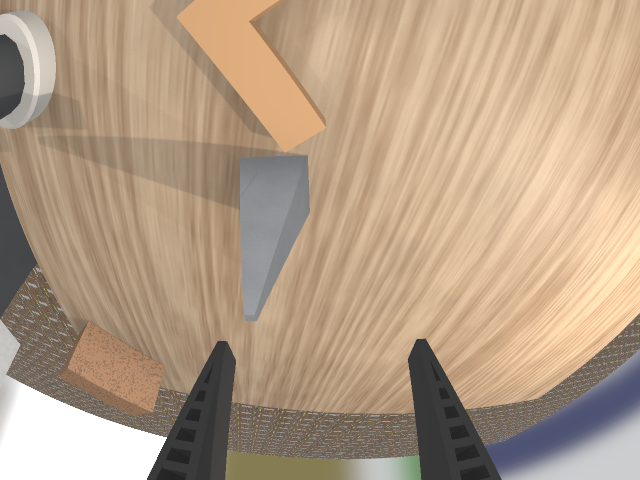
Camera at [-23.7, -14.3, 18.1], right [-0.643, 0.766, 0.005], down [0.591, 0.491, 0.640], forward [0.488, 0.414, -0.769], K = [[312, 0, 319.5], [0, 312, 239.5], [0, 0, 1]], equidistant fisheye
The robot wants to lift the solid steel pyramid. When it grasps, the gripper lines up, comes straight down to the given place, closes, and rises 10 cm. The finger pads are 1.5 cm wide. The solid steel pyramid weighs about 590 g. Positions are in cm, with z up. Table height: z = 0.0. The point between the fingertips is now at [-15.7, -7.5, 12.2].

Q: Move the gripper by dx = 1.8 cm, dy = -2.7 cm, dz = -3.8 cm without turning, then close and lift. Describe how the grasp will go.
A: It's held firmly, and lifts cleanly.

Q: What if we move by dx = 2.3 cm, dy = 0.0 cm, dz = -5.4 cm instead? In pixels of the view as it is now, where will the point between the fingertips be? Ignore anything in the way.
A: [293, 280]

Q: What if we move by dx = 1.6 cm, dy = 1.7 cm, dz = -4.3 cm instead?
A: [325, 304]
